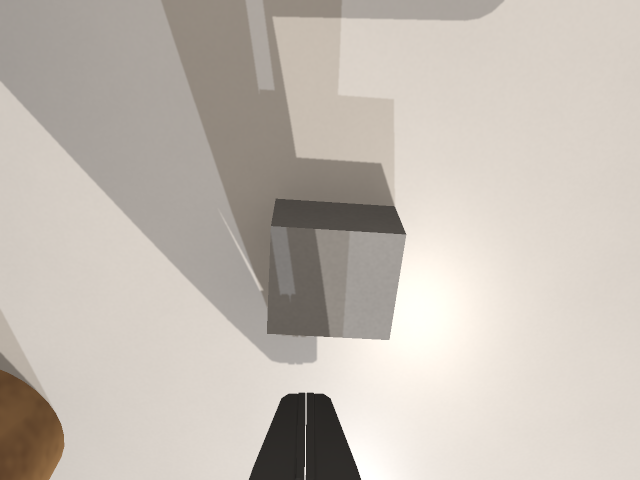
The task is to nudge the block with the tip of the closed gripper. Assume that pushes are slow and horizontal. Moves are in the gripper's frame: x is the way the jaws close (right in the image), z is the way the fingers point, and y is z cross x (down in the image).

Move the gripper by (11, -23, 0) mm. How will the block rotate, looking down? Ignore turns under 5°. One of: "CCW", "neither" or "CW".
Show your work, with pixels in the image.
The push goes from (306, 402) to (364, 306).
In the image, it goes mostly up.
The center of mass is at (332, 268). Projected to the push's height, it's at (332, 274).
The push's line passes right of the center of mass.
Pushing up, right of the center of mass, turns it counterclockwise.
Answer: CCW
